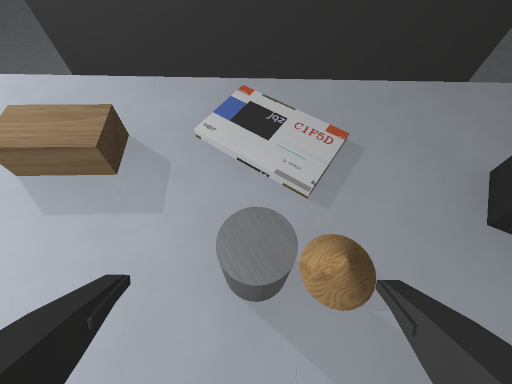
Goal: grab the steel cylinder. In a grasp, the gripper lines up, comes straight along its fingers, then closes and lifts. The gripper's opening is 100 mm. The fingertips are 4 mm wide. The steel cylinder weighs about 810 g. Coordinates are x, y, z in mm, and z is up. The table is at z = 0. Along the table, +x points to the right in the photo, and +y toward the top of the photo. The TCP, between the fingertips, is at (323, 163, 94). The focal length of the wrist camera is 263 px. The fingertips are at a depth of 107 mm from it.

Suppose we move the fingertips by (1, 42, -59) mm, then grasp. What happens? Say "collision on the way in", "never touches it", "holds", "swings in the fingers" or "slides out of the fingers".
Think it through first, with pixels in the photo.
Open fingertips: (181, 236) and (327, 239)
Their height above the table: 35 mm
Way in: clear.
The fingers overlap it by 31 mm from their tips.
Width at the pads: 48 mm
Once gripped, the pads press on it head-on.
Weight: about 810 g
Center of mass: (256, 257)
The pads can hold that.
Answer: holds

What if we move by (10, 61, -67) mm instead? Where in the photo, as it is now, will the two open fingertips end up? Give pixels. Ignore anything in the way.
(199, 216) and (332, 218)

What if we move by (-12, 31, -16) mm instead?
(135, 224) and (326, 228)
